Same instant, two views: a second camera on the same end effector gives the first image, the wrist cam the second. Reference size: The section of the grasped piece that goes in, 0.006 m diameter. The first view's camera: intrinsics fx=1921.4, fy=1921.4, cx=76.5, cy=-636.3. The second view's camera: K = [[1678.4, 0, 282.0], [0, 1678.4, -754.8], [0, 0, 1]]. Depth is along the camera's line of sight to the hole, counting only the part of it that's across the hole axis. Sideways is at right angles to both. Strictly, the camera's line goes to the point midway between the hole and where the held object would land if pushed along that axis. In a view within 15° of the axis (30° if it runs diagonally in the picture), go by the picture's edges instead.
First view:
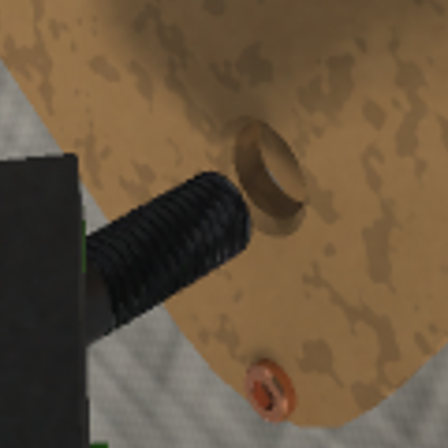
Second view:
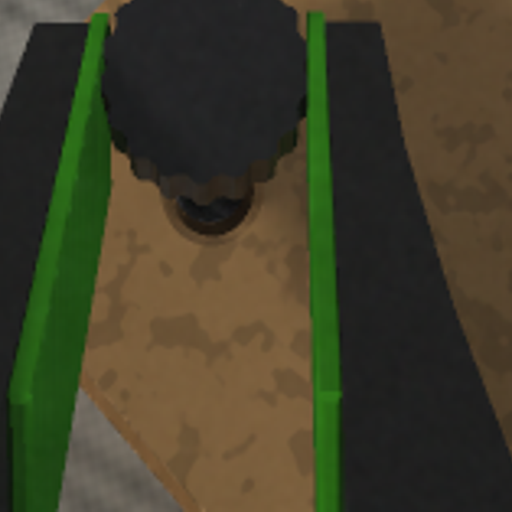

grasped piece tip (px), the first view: (222, 211)
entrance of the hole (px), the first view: (260, 176)
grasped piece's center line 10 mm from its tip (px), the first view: (122, 269)
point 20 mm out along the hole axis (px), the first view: (60, 296)
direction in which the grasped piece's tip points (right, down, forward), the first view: [0.71, -0.08, 0.70]
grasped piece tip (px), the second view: (209, 183)
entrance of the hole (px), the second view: (212, 186)
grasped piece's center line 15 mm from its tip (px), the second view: (207, 128)
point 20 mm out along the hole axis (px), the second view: (203, 110)
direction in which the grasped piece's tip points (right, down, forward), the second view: [-0.02, 0.68, 0.73]
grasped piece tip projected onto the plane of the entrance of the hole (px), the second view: (211, 202)
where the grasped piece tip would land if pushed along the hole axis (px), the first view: (272, 181)

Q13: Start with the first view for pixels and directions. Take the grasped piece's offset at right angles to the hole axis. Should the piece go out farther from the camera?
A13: Yes

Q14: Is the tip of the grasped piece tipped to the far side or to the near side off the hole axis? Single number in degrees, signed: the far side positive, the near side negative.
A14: 2

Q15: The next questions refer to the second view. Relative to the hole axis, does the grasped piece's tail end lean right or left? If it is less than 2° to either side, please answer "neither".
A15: neither
